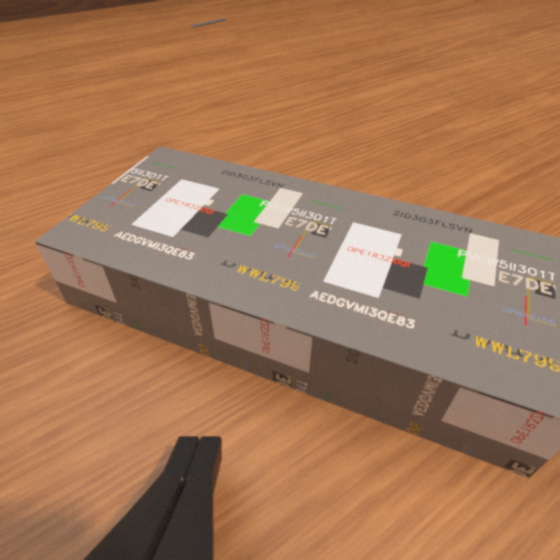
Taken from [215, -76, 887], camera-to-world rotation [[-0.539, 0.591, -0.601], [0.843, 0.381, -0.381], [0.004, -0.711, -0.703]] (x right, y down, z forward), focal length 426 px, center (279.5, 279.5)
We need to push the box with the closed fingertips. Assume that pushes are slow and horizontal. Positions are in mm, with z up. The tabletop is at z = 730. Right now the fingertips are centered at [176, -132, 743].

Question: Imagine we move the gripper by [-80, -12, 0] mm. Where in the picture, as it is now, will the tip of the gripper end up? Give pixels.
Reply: [291, 291]

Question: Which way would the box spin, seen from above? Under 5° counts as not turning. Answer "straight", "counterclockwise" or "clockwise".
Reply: straight
